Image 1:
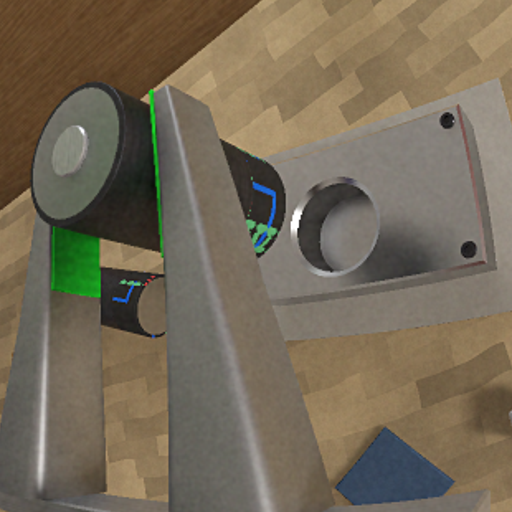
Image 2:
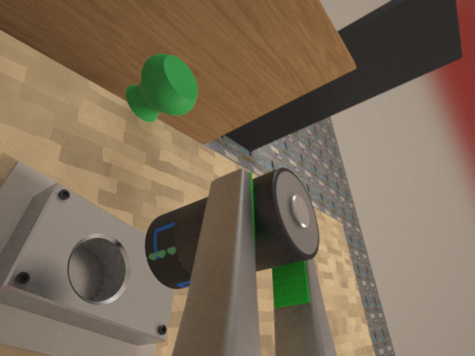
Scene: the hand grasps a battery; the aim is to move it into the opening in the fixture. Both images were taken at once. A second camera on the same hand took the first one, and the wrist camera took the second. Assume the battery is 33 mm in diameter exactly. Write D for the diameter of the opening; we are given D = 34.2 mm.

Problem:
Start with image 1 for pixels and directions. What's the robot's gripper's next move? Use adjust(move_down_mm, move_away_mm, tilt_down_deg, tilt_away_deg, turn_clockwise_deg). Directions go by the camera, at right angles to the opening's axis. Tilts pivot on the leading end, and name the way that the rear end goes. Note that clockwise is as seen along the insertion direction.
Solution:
adjust(-6.3, -0.2, 0, 0, 0)
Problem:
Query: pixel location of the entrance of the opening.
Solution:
x=333, y=226
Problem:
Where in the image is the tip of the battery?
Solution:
x=238, y=211
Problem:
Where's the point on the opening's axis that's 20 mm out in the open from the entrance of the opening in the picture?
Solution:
x=309, y=216
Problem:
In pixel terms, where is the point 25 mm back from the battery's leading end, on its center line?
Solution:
x=182, y=191
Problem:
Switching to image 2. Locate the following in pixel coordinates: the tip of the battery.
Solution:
x=174, y=250
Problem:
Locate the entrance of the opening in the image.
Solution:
x=101, y=267
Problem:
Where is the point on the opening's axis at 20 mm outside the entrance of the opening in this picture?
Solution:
x=125, y=260
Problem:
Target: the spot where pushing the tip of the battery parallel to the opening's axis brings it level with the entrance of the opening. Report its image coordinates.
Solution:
x=93, y=275
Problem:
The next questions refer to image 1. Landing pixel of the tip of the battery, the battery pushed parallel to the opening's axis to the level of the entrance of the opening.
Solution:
x=327, y=241
